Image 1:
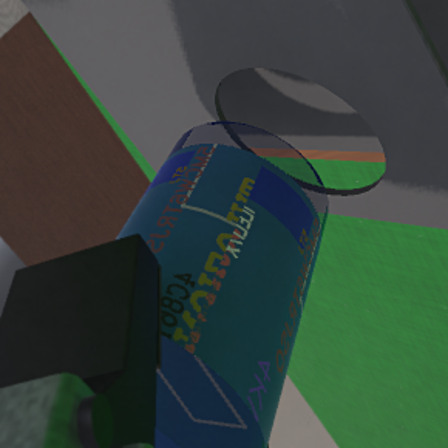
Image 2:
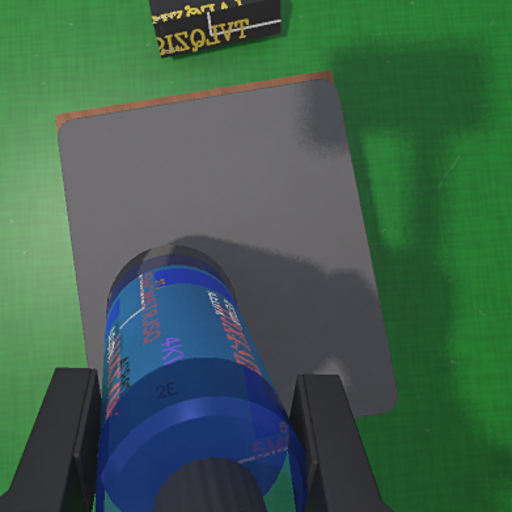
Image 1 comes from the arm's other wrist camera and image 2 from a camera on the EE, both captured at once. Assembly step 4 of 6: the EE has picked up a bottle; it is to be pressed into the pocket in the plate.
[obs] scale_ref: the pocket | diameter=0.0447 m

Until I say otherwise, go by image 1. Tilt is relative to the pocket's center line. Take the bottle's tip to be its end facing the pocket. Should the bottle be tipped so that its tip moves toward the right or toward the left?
Its tip should move toward the right.

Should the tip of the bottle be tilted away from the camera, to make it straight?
No

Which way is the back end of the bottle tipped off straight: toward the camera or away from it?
The back end is tipped toward the camera.

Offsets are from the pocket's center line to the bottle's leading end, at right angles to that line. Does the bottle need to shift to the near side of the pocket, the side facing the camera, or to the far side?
near

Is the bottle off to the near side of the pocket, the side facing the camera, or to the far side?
far

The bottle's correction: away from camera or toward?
Toward the camera.

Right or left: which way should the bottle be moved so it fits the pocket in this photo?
right

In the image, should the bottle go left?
No

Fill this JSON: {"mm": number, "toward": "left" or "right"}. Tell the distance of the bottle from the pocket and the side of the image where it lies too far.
{"mm": 3.9, "toward": "left"}
